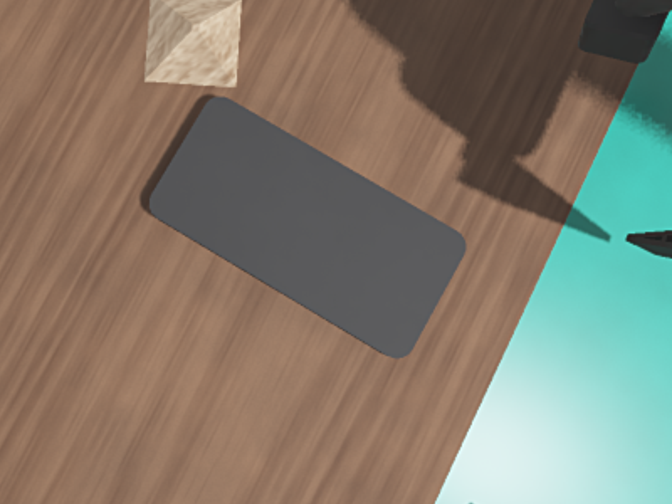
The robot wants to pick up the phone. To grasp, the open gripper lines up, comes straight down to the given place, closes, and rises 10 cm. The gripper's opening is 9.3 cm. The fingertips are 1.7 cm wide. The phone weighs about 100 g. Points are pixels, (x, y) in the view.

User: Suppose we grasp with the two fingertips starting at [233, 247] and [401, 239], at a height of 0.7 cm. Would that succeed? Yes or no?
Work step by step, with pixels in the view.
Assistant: Way in: a finger hits the phone at [226, 231].
Answer: No
